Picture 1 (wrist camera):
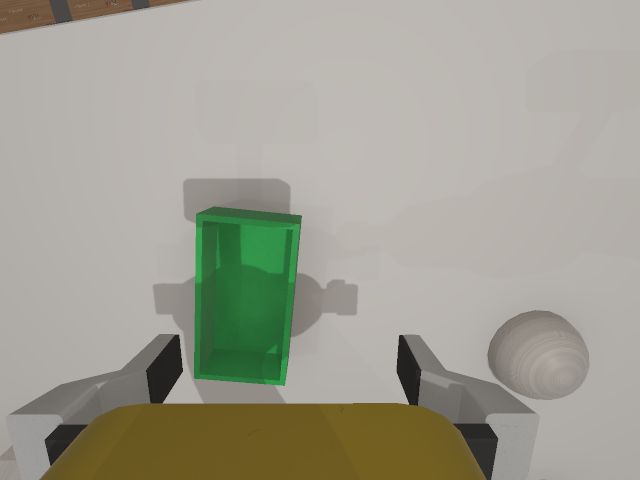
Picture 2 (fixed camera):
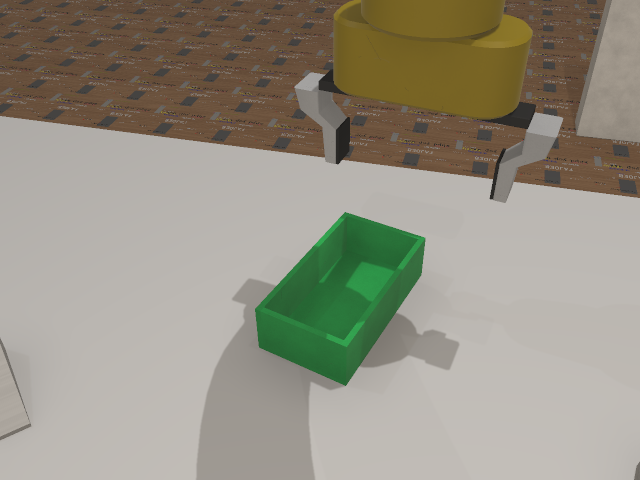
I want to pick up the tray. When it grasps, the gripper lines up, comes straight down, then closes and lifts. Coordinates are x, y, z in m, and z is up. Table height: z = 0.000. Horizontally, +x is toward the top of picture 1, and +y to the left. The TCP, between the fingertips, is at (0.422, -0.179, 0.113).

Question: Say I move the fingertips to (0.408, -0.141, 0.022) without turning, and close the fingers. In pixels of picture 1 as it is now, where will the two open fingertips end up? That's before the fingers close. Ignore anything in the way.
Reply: (183, 296) and (311, 297)

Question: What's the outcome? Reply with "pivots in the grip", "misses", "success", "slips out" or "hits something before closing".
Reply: success

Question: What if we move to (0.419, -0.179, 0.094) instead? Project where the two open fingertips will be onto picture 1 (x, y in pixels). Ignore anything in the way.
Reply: (198, 335) and (386, 336)

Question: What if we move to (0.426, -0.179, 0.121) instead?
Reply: (173, 355) and (403, 355)

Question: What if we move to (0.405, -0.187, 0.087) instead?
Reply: (221, 352) and (398, 352)
